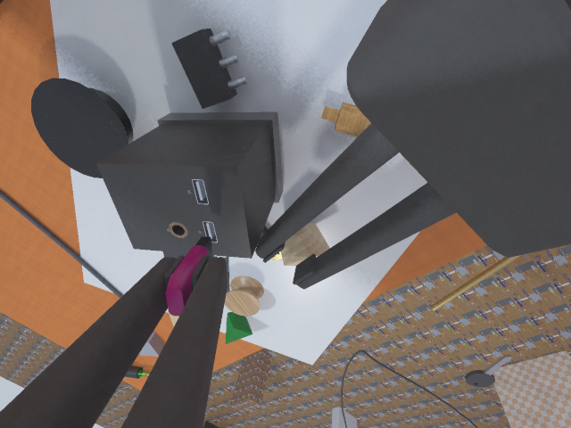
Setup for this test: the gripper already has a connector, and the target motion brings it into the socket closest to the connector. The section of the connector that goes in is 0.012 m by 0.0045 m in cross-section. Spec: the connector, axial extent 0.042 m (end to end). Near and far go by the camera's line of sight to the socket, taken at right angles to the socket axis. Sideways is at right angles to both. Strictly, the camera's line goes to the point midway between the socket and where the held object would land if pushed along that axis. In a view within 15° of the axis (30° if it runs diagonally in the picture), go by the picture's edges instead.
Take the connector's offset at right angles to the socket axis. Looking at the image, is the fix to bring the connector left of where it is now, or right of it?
The fix is to bring it left.

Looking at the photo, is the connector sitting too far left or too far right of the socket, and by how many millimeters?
Too far right, 2.8 mm

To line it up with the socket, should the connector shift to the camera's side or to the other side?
the other side

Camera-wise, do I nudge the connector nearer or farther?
farther

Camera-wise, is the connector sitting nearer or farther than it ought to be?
nearer

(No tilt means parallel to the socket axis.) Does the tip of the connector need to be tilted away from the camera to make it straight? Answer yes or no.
no
